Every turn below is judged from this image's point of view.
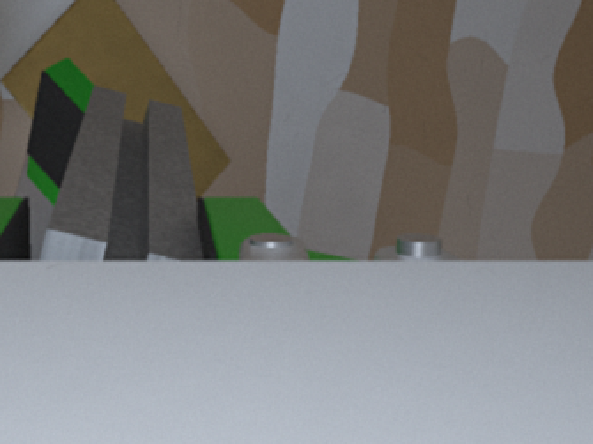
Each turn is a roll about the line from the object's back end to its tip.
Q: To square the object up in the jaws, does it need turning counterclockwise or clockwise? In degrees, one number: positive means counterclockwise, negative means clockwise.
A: 14
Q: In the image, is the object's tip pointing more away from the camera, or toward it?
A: Away
